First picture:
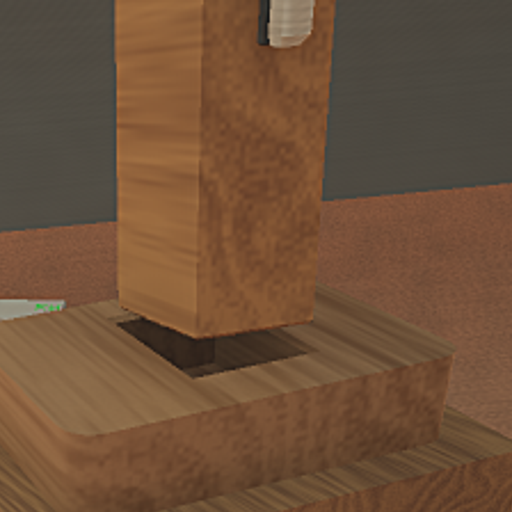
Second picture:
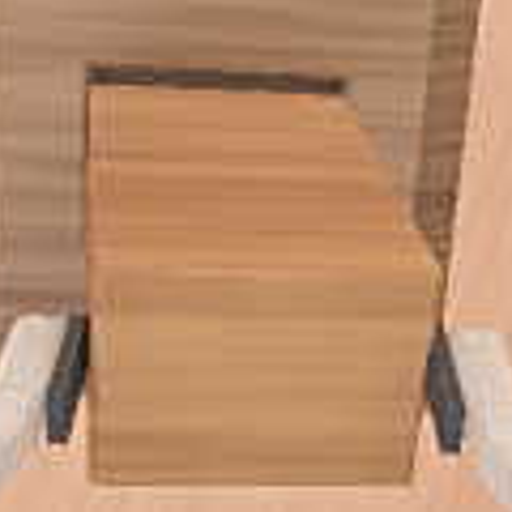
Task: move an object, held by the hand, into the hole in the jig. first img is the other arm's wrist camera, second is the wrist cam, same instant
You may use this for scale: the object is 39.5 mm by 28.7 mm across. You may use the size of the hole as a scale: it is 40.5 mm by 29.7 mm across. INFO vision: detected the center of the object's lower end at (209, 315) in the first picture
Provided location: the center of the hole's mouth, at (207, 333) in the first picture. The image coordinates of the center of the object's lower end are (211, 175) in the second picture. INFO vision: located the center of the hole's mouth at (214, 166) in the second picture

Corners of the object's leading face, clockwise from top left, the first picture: (122, 308), (220, 295), (307, 323), (196, 340)
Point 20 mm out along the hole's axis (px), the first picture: (212, 250)
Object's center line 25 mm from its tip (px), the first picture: (212, 204)
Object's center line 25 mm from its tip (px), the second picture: (226, 236)
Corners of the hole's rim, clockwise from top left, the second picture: (91, 70), (344, 84), (330, 257), (90, 244)
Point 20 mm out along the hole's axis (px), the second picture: (209, 206)
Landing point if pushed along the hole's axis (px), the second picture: (212, 167)
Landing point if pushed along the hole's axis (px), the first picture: (208, 333)

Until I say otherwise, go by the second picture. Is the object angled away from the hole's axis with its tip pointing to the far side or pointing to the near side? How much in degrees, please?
Near side, 2°

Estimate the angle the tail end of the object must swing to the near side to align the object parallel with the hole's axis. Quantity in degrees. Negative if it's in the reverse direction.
2

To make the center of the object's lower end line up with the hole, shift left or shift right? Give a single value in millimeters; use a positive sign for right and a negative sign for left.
0.3

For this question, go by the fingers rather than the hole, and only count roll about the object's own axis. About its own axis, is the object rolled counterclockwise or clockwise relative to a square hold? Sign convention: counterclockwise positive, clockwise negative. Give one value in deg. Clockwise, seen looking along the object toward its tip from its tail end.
-3

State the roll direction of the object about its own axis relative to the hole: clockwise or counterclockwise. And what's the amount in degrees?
Clockwise, 2°

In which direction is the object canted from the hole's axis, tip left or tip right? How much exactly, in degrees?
Left, 8°

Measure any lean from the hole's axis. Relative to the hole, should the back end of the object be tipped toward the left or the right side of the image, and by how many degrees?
Toward the left side, 8 degrees

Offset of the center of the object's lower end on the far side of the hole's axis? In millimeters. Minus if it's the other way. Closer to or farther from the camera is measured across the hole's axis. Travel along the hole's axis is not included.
0.2

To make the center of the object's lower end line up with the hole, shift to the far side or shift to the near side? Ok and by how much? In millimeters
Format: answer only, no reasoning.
Near side, 0.2 mm

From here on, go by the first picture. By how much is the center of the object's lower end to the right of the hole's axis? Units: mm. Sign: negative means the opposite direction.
0.3
